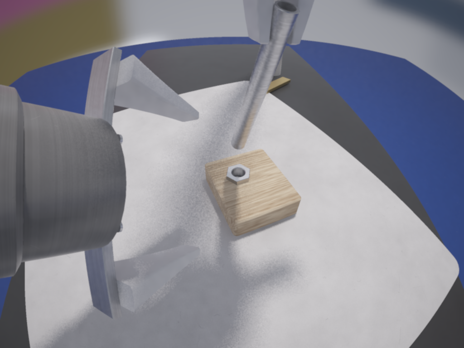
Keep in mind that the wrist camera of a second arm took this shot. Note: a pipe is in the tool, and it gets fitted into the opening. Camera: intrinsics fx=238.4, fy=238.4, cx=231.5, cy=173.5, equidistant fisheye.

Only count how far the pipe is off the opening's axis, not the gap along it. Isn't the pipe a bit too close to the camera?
No
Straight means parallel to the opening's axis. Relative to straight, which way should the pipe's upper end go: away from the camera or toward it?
Its upper end should go away from the camera.
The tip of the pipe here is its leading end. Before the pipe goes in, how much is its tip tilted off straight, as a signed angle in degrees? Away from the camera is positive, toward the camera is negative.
+23°
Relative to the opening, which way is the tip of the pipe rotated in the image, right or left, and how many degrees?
Left, 9 degrees
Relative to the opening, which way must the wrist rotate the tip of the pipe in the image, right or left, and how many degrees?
Right, 9 degrees
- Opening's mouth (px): (238, 172)
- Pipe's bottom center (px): (238, 143)
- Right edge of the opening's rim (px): (245, 172)
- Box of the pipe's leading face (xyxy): [231, 137, 245, 149]
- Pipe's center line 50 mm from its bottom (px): (249, 110)
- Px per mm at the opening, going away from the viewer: 0.7
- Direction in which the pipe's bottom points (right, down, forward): [-0.15, 0.37, 0.92]
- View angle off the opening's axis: 46°
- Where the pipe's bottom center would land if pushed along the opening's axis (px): (237, 169)
